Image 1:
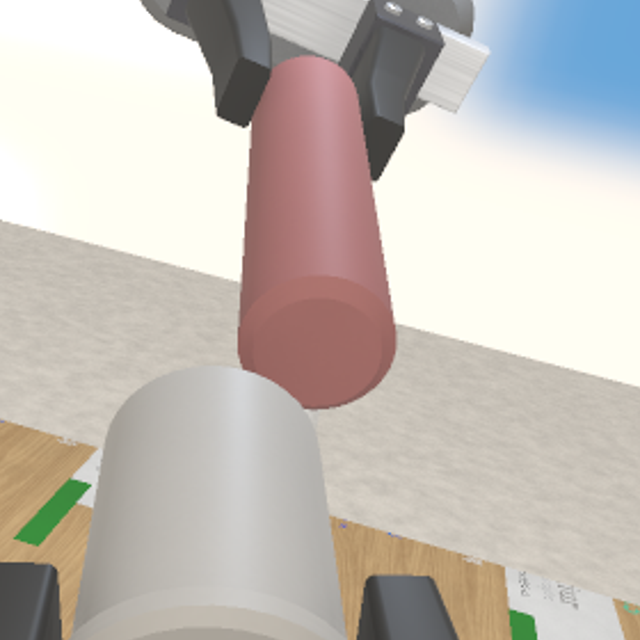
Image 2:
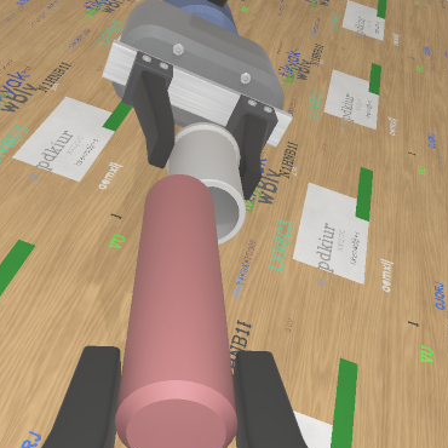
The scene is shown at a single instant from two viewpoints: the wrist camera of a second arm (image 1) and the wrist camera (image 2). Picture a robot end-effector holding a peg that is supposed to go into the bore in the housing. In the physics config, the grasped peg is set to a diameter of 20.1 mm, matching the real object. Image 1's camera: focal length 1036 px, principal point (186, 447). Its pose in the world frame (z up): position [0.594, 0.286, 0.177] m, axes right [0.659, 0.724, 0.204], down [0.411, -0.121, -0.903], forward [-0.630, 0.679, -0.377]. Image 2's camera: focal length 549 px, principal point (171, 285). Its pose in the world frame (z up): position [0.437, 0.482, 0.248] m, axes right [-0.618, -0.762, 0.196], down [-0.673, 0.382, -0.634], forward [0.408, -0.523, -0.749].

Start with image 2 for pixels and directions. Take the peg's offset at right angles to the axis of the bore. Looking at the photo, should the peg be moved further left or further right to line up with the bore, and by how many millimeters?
Further right, 8.4 mm

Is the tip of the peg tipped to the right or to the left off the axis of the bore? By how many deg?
0°

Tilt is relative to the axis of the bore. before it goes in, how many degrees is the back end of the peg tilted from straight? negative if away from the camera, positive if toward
+5°

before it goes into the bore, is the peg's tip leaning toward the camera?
no

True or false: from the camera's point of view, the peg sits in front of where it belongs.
True

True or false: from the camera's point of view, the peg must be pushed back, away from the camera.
True

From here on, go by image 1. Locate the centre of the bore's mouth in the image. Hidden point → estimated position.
(211, 458)

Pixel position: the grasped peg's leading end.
(316, 354)

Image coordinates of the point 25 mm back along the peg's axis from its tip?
(312, 260)

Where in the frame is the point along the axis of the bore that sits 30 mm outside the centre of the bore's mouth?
(213, 341)

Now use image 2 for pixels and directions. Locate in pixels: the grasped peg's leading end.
(179, 203)

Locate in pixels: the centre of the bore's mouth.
(206, 215)

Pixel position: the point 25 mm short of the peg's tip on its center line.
(178, 245)

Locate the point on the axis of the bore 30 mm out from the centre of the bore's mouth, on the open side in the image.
(211, 270)

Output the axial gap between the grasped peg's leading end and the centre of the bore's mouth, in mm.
13.1

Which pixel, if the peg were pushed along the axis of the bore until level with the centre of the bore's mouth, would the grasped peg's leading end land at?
(179, 182)

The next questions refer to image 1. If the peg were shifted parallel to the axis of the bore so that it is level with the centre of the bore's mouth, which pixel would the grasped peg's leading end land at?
(325, 408)
